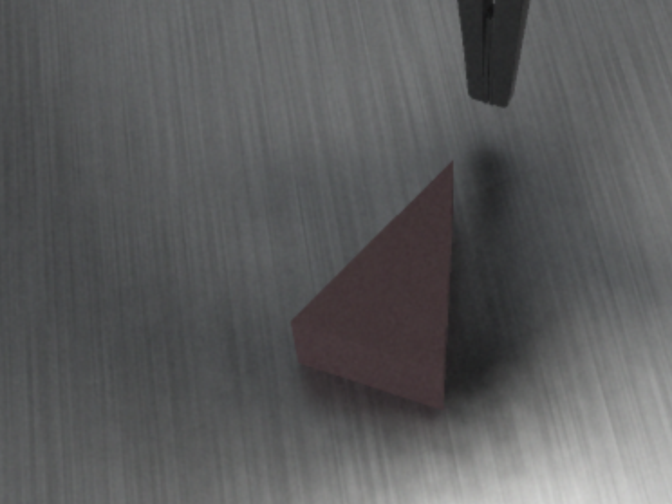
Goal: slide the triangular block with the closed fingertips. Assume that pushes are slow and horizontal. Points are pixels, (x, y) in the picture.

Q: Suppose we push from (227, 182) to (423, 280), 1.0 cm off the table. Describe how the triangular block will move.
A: It slides, and turns clockwise by about 35° (seen from above).

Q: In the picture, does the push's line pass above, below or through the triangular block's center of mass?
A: Above it
